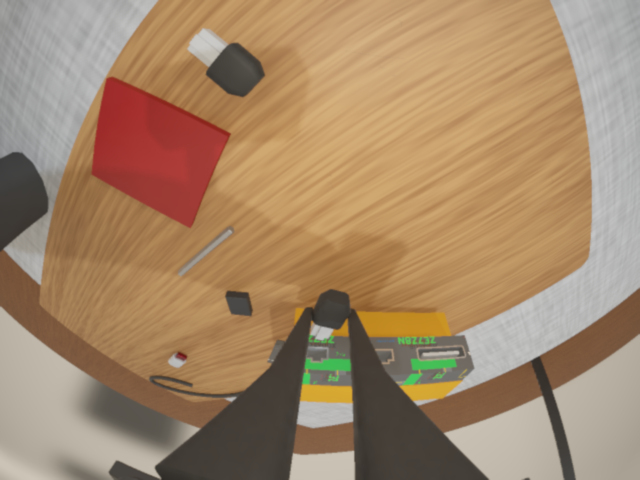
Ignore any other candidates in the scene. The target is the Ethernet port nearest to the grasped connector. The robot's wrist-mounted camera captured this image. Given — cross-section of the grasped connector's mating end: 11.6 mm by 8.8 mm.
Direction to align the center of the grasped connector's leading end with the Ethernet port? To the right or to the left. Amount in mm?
0 mm
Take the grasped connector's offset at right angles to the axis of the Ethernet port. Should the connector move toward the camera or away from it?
toward
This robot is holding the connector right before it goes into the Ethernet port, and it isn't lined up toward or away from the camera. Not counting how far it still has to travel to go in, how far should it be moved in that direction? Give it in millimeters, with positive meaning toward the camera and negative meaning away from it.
+13 mm
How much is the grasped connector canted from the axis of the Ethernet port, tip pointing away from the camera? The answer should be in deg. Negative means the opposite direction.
-5
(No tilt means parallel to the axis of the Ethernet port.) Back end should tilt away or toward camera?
toward
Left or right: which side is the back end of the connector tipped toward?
Right
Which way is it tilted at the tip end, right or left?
left
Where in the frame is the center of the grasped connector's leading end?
(319, 332)
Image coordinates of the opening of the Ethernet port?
(317, 353)
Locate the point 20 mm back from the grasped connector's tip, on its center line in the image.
(329, 313)
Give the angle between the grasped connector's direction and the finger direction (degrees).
70
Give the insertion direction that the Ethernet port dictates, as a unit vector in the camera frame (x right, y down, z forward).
[-0.06, 0.78, 0.63]
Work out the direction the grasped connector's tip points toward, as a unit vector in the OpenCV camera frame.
[-0.30, 0.78, 0.55]
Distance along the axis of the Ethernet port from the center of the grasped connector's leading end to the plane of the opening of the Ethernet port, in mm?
3 mm
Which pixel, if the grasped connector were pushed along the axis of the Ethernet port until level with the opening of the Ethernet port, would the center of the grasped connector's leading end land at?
(319, 335)
